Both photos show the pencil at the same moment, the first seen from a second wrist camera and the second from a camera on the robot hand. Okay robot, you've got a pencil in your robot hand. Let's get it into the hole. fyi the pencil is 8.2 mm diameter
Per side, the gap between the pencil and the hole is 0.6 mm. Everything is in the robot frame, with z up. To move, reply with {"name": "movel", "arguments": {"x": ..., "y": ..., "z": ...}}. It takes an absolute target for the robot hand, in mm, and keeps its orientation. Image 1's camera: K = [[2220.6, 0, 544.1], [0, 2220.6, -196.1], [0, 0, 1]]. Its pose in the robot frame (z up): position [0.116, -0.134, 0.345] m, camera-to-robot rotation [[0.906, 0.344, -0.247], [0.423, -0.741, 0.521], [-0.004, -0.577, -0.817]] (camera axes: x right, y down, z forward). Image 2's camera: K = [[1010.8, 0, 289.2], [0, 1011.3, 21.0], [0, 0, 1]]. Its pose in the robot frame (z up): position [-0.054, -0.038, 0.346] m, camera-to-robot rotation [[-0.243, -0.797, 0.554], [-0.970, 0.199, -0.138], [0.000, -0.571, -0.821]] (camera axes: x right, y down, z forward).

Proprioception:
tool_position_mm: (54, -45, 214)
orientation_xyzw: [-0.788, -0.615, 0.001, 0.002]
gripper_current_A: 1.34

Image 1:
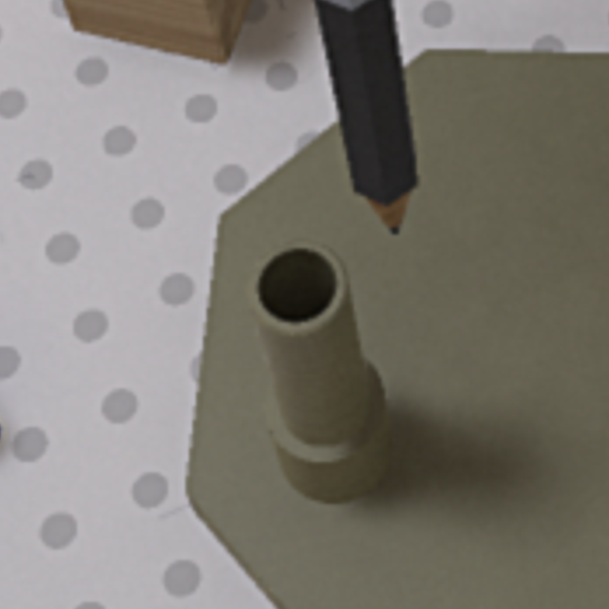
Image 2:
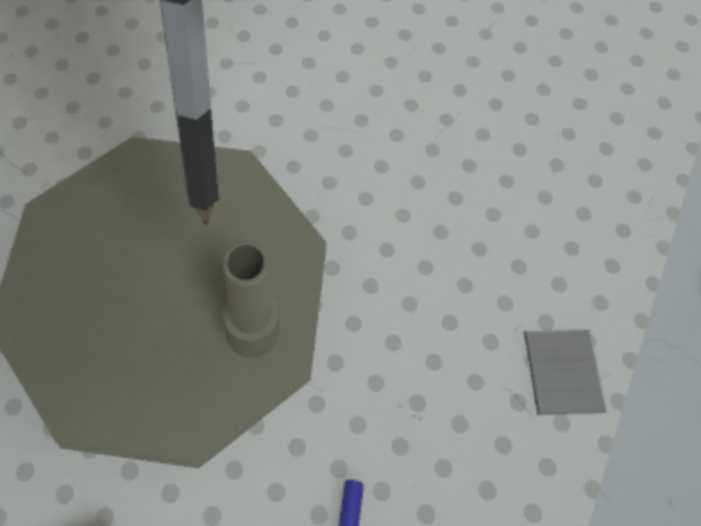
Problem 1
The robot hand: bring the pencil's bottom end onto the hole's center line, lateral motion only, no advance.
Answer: {"name": "movel", "arguments": {"x": 44, "y": -53, "z": 214}}
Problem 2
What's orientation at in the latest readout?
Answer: [-0.788, -0.615, 0.001, 0.002]
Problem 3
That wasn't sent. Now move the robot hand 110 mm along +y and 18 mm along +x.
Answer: {"name": "movel", "arguments": {"x": 72, "y": 65, "z": 214}}
